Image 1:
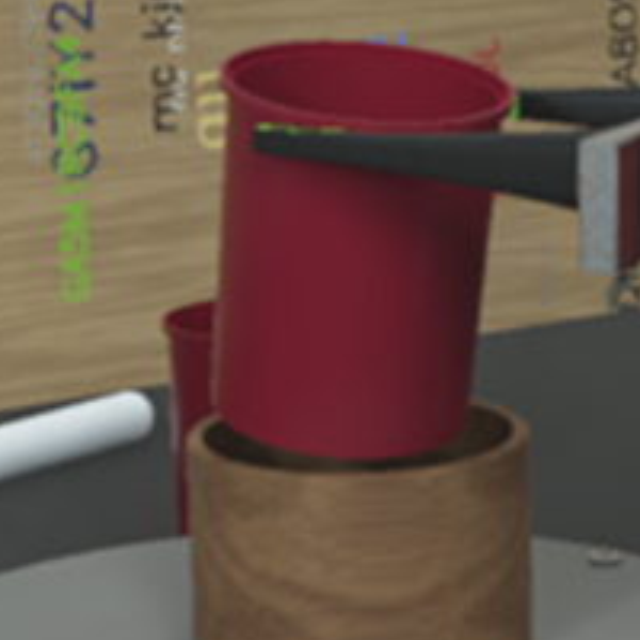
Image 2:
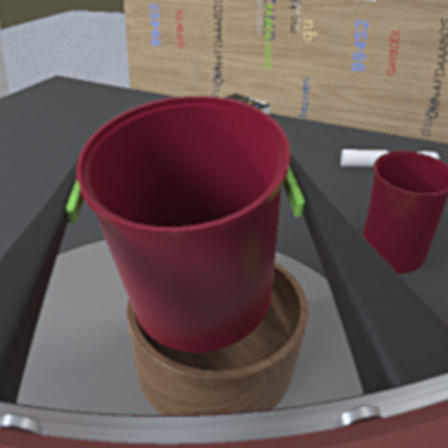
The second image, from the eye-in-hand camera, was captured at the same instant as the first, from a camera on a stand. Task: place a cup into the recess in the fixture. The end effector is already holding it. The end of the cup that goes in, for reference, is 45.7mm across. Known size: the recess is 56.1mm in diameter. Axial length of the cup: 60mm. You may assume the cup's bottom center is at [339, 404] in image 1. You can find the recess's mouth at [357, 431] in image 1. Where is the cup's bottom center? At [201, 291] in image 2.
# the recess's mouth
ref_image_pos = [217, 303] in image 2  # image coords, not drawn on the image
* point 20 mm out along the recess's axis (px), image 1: [355, 320]
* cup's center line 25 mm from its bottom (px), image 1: [351, 270]
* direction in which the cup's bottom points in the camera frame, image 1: [-0.08, 0.97, 0.24]
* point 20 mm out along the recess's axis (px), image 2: [219, 261]
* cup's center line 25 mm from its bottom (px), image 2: [194, 244]
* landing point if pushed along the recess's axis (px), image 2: [201, 303]
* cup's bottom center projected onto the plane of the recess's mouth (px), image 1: [340, 438]
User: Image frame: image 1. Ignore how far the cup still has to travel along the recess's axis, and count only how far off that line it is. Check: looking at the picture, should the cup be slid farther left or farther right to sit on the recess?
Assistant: Farther right
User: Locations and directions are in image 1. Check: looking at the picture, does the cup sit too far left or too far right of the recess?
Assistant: Too far left
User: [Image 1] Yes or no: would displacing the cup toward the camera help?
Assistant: No
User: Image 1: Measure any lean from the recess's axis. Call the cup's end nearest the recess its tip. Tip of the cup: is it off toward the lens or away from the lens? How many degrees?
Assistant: Away from the lens, 9°
